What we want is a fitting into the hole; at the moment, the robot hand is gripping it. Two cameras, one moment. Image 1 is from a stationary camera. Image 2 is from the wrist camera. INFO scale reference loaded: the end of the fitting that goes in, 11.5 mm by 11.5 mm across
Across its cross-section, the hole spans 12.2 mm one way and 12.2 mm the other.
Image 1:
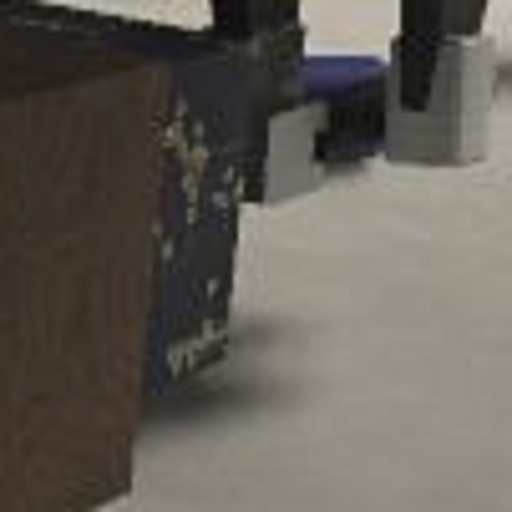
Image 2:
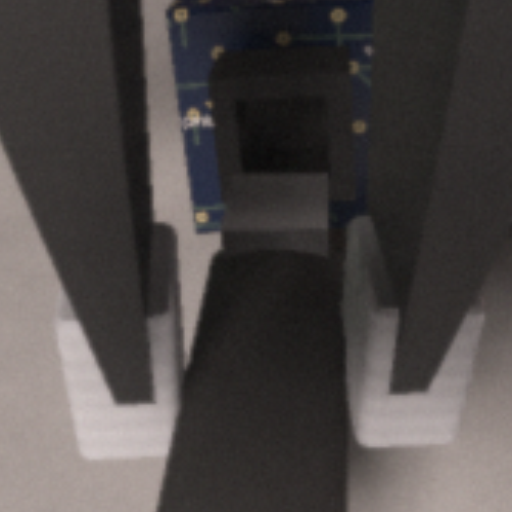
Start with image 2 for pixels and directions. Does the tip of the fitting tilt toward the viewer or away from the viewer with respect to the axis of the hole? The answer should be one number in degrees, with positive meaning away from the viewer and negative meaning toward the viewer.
0.0
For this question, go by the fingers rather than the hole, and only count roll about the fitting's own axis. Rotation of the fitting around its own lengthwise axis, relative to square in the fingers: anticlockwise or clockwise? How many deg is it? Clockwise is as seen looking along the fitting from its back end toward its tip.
3.1 deg anticlockwise
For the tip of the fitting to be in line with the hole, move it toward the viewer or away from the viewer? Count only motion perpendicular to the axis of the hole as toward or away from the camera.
toward
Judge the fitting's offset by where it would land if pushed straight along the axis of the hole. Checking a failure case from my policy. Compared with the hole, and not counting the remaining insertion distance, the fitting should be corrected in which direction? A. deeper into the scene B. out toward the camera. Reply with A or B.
B
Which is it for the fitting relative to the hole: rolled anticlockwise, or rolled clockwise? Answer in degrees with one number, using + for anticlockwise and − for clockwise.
-1.6
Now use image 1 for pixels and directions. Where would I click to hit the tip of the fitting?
(227, 155)
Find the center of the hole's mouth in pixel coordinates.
(176, 137)
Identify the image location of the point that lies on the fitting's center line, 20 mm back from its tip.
(302, 131)
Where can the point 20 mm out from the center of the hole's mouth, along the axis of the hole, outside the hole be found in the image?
(256, 114)
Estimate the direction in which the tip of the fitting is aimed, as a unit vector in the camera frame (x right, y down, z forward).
[-0.58, 0.21, -0.79]
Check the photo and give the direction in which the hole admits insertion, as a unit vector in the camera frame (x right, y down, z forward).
[-0.58, 0.21, -0.79]
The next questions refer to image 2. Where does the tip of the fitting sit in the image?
(282, 213)
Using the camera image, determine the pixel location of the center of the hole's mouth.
(283, 140)
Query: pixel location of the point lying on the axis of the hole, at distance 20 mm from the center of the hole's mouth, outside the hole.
(276, 205)
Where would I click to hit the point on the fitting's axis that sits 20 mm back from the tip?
(273, 300)
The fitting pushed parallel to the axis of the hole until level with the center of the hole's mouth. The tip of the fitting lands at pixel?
(286, 168)
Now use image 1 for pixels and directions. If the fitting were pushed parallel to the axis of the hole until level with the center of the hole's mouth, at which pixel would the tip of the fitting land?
(172, 172)
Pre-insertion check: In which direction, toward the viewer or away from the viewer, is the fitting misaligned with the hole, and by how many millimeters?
Away from the viewer, 1.9 mm
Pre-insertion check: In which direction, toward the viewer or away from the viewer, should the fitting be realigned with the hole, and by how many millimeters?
Toward the viewer, 1.9 mm
